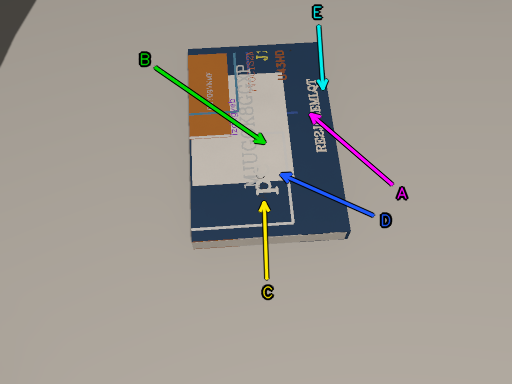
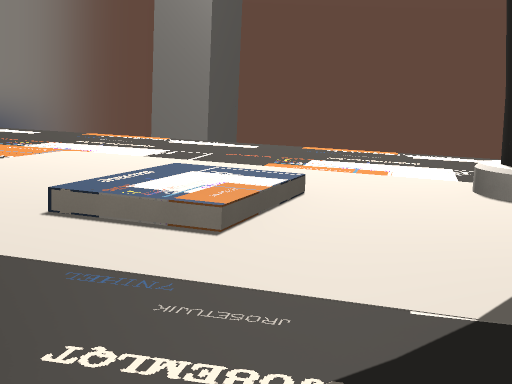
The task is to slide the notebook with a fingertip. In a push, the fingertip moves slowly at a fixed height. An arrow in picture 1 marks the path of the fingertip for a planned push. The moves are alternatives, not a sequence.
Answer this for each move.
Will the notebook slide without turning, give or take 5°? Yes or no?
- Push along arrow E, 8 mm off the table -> No
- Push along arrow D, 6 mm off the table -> No
